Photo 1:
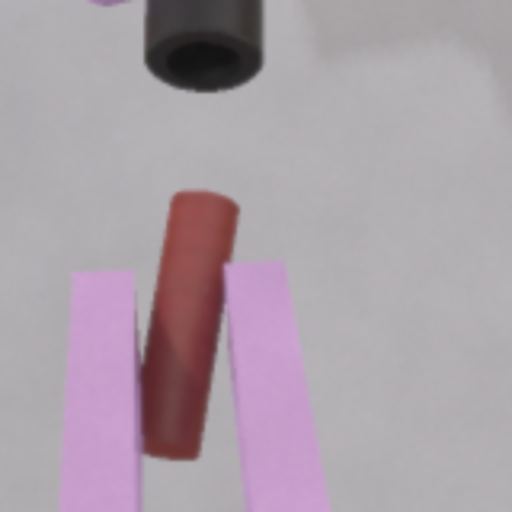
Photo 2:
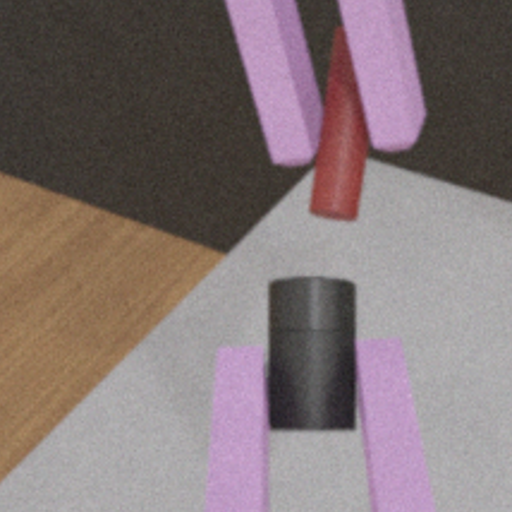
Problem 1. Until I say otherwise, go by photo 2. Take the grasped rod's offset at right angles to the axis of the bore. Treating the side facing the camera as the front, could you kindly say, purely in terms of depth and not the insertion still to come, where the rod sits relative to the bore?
Behind it
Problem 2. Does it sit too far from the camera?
Yes.
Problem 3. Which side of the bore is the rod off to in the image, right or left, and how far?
Right, 3.5 mm
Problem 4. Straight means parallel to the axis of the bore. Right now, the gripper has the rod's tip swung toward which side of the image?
Left
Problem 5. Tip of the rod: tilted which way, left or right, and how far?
8° to the left
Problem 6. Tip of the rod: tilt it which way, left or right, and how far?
8° to the right
